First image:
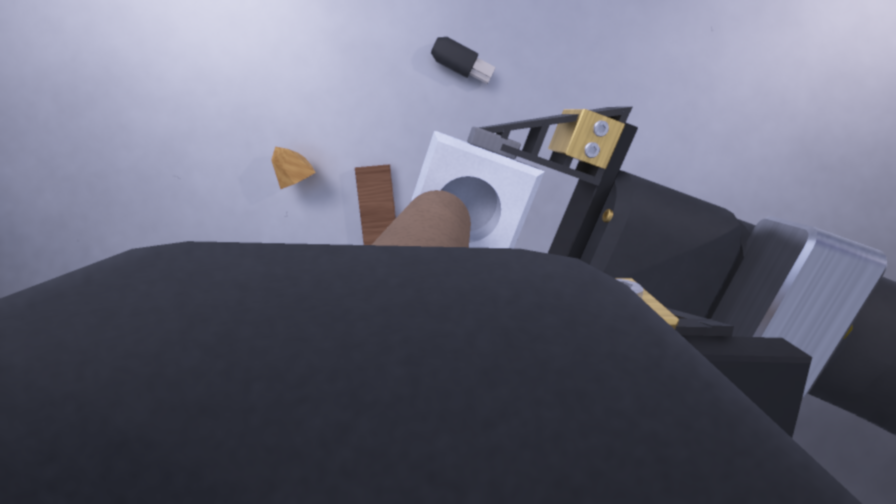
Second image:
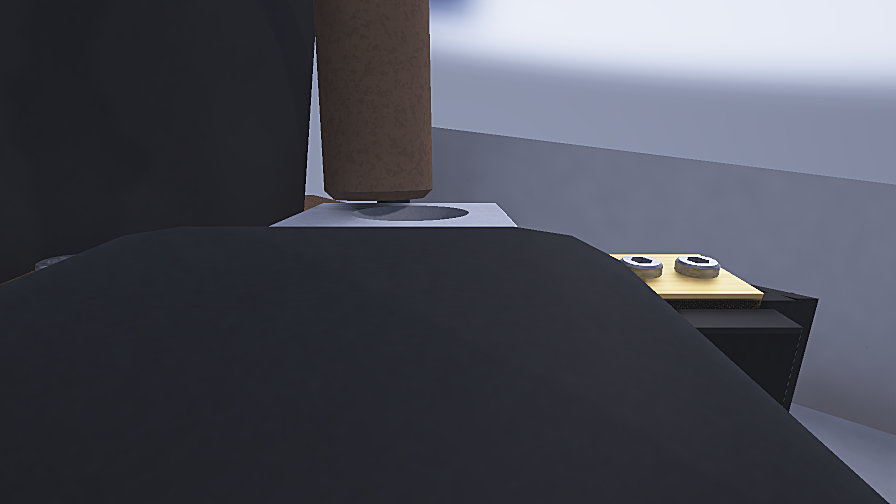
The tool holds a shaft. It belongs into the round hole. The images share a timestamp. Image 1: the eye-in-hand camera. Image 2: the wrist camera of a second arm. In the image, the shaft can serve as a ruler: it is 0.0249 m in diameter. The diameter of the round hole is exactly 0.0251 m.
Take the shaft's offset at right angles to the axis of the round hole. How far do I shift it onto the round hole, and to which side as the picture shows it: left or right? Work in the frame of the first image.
11 mm to the right

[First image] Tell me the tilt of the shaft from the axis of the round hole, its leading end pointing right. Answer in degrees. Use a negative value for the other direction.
3

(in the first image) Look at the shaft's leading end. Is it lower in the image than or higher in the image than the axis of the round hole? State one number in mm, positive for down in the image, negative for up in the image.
5

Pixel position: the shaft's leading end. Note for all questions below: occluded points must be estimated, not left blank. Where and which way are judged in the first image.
[437, 222]

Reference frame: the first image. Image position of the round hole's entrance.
[467, 209]

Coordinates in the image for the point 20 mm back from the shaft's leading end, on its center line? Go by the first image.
[432, 234]

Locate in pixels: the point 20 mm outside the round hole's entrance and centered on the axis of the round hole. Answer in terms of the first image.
[469, 220]

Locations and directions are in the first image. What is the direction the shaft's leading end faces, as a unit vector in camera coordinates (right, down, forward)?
[0.07, -0.26, 0.96]

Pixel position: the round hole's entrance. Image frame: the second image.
[410, 212]

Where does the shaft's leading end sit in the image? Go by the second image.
[379, 198]

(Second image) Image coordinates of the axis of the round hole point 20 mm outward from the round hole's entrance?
[409, 115]

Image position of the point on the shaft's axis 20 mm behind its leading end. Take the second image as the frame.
[376, 109]

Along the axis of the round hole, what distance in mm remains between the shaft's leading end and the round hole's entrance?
2 mm

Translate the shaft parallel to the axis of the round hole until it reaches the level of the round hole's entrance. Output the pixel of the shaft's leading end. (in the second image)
[379, 207]

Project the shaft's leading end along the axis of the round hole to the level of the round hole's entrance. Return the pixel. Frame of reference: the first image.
[437, 221]
